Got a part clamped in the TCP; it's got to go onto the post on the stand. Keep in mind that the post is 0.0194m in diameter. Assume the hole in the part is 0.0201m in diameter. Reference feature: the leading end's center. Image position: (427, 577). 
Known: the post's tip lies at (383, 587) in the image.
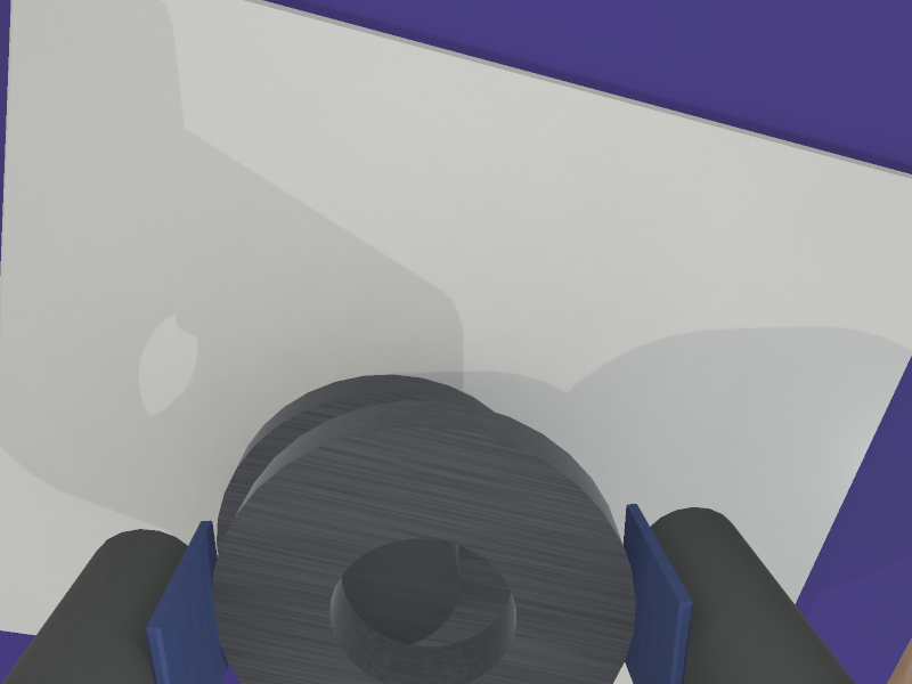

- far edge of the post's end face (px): (383, 648)
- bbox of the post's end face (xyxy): [306, 520, 460, 648]
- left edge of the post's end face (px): (306, 587)
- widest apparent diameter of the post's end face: 154 px
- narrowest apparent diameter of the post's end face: 127 px
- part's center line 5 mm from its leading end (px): (424, 606)
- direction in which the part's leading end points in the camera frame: [0.02, -0.33, 0.94]
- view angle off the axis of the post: 38 degrees
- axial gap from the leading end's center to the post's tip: 5.1 mm
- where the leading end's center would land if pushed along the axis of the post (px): (426, 551)
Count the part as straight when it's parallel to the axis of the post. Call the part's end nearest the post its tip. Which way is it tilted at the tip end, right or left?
right
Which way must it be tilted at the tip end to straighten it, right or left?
left
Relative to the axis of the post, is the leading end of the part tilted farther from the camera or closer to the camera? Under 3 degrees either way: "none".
none
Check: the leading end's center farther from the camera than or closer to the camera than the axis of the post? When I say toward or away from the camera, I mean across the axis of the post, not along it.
closer
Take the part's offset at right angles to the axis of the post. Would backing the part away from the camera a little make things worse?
No
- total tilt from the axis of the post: 5 degrees
